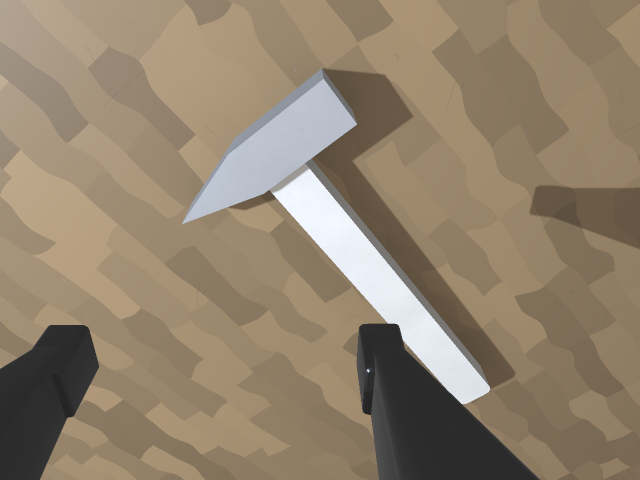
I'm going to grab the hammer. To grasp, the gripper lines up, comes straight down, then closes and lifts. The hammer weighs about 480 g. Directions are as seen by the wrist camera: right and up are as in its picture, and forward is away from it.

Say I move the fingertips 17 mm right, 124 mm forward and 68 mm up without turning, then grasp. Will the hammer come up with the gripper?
No.

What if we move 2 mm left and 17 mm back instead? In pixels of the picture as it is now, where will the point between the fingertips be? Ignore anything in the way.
[205, 361]

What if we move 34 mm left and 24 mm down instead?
[99, 436]
